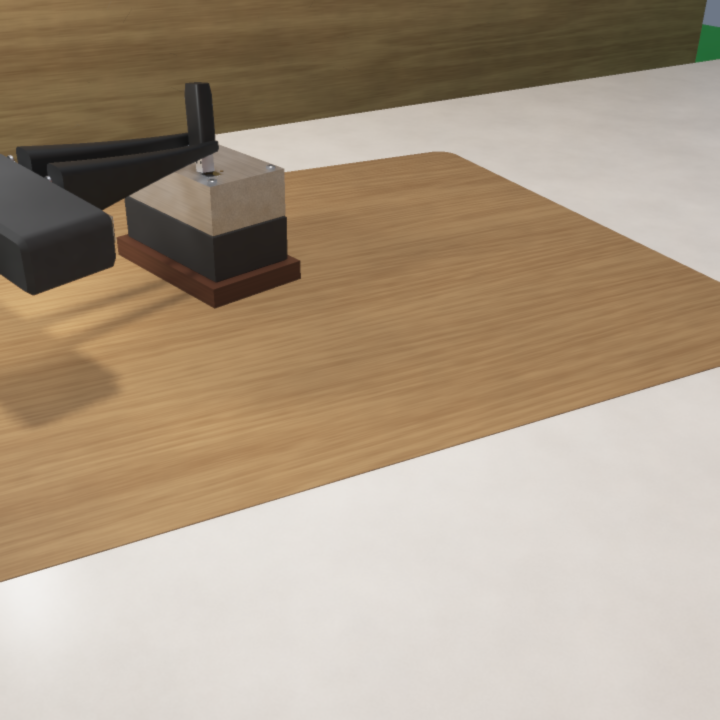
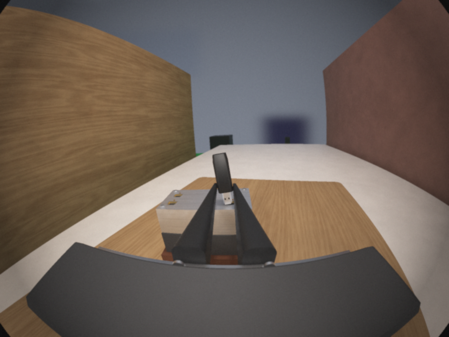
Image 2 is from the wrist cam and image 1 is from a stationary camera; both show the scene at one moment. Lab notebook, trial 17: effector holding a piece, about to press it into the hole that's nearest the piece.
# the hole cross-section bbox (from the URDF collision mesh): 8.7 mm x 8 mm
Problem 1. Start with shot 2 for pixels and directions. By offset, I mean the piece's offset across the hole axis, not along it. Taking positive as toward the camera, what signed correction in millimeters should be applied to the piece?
-1.4 mm
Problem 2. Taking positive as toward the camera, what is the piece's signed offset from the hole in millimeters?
+1.4 mm
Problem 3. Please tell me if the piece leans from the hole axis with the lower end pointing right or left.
right
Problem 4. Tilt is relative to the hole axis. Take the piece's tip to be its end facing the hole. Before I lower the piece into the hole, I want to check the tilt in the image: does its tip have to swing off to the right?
No
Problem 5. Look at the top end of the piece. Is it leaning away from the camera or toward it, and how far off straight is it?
Away from the camera, 3 degrees
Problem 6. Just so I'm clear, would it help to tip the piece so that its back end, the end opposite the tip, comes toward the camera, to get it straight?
Yes
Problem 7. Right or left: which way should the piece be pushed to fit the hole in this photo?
It should be pushed to the right.
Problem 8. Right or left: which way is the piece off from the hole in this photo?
It's off to the left.
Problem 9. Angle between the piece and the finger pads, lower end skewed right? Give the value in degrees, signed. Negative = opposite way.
11
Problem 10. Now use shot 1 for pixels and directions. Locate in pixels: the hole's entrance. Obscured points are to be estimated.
(211, 174)
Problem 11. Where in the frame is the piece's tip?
(204, 171)
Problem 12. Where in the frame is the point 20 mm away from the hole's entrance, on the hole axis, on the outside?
(209, 138)
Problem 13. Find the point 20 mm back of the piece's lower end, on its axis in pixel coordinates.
(201, 134)
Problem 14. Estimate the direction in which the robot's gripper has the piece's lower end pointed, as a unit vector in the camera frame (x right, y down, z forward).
[0.02, 0.92, 0.38]
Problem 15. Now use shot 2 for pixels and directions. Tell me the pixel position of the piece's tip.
(228, 202)
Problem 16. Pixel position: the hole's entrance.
(232, 202)
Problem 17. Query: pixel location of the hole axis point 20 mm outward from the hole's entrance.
(231, 183)
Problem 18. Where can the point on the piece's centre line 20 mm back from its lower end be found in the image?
(224, 183)
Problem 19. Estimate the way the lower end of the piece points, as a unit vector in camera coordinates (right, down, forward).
[0.17, 0.97, 0.18]
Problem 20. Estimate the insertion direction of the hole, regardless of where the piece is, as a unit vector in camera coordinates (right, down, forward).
[0.06, 0.97, 0.25]
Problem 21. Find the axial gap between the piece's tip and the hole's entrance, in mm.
0.8
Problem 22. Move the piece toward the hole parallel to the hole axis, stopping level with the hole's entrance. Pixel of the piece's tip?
(228, 203)
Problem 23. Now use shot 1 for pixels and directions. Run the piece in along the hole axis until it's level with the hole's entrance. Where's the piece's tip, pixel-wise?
(204, 172)
